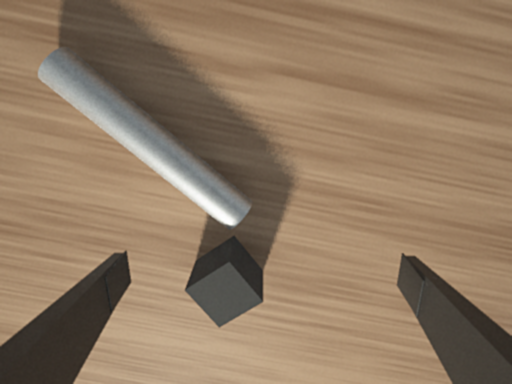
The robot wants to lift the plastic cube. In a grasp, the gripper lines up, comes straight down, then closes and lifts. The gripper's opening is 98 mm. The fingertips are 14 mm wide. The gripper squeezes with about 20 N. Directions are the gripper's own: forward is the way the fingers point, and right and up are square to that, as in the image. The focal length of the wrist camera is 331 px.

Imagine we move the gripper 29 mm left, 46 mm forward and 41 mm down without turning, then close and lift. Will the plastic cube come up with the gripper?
Yes.

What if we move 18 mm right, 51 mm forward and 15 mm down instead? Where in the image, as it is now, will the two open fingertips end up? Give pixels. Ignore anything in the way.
(204, 237) and (391, 239)

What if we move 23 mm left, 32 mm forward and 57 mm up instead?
(85, 99) and (330, 98)
